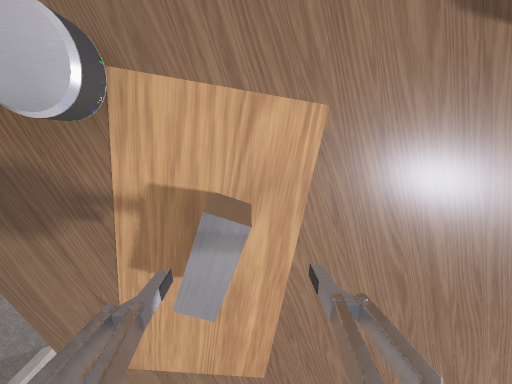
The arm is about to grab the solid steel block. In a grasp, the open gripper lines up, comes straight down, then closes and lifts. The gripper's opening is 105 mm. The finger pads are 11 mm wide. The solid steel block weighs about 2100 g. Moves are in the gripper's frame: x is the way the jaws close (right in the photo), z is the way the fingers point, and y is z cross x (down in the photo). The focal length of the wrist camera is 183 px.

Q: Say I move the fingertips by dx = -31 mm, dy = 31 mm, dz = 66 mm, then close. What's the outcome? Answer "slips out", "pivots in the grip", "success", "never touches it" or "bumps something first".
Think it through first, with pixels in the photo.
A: Open fingertips: [172, 257] and [263, 254]
Their height above the table: 13 mm
Way in: clear.
The fingers overlap it by 45 mm from their tips.
Width at the pads: 47 mm
Once gripped, the pads press on it about 20° from head-on.
Weight: about 2100 g
Center of mass: [215, 253], 15 mm horizontally from the middle of where it's gripped
That's more twist than the pads can resist.
Answer: pivots in the grip
